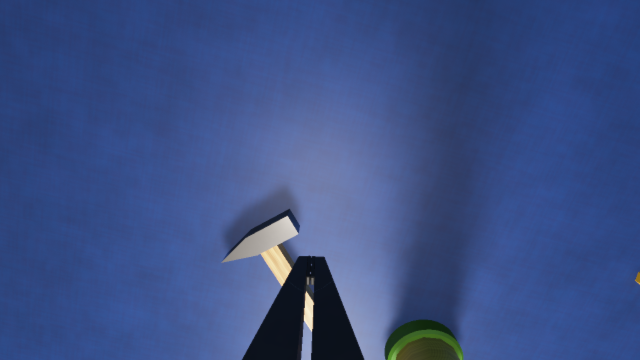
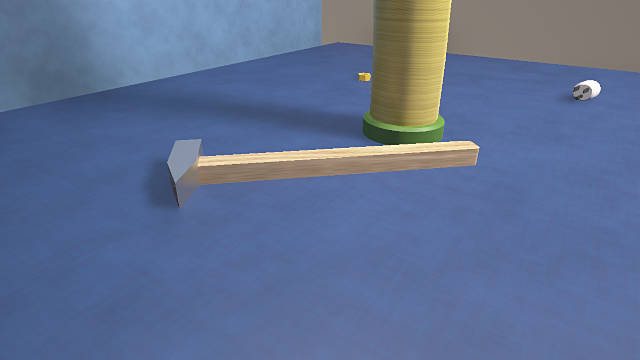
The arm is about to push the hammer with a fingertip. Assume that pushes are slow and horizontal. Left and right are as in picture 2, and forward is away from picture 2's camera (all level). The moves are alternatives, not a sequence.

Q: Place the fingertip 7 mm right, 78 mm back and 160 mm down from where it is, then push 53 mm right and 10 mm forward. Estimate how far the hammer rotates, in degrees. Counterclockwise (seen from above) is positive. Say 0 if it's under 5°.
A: 0

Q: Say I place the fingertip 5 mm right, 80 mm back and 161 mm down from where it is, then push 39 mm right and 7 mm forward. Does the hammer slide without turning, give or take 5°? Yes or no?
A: Yes

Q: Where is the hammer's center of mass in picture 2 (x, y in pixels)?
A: (212, 165)

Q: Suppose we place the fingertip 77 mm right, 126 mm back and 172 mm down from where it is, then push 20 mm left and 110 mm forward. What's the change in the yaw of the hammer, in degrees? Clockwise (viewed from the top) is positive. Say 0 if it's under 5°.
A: -52

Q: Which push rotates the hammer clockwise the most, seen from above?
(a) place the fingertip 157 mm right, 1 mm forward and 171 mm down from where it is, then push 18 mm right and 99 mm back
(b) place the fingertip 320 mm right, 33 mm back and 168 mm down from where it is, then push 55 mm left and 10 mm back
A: (a)

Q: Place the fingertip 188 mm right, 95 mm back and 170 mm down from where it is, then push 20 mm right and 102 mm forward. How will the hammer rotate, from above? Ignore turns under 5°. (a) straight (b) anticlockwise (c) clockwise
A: b

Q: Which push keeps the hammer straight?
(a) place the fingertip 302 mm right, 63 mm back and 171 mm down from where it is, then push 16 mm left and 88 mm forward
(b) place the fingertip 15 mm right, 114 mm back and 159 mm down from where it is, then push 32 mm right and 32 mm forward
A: (b)

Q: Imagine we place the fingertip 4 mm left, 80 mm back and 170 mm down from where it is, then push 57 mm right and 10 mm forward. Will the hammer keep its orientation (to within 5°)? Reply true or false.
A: true

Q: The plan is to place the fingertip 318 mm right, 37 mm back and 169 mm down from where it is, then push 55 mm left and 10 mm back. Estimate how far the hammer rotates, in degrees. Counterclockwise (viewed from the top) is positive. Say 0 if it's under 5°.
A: 0

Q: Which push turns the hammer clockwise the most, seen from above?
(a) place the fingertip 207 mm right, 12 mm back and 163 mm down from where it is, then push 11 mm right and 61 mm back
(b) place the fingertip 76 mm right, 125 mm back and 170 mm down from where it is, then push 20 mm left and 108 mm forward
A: (a)
